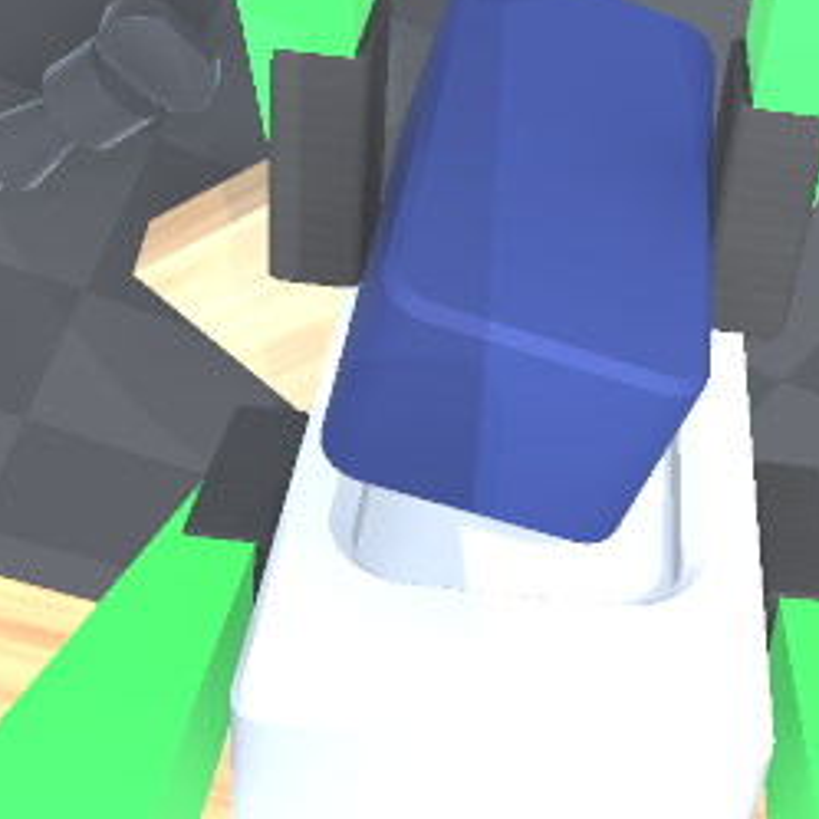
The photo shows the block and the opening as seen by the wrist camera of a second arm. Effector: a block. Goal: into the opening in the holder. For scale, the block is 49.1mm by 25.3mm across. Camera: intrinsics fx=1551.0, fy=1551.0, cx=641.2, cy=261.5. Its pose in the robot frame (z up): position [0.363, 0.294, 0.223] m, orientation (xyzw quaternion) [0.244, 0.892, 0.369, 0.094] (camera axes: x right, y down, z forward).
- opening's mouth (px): (536, 382)
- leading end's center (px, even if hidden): (499, 306)
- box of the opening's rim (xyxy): [342, 221, 686, 595]
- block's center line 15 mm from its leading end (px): (554, 188)
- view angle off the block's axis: 47°
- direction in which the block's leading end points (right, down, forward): [-0.37, 0.69, 0.63]
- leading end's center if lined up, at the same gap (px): (549, 278)
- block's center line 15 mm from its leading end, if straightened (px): (513, 165)
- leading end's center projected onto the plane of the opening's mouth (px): (488, 413)
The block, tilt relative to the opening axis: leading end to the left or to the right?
left
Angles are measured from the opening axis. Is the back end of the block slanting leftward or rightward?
It slants rightward.
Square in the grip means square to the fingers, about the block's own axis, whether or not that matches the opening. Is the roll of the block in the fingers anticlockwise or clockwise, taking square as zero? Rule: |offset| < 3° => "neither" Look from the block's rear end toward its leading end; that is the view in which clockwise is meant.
neither
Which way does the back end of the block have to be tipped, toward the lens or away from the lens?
Away from the lens
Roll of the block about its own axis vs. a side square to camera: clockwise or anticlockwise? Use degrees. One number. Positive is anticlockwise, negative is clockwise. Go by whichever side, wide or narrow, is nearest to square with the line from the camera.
+11
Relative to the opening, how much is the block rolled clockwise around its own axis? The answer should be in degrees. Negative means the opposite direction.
0
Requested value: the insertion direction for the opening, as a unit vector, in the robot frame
[0.61, 0.77, 0.18]
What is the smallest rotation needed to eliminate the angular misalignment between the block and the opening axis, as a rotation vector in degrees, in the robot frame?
[5, -7, 14]
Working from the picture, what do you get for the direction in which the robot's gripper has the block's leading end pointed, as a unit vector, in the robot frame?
[0.79, 0.62, 0.03]
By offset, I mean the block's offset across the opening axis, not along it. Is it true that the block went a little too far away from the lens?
No
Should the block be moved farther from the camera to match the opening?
Yes
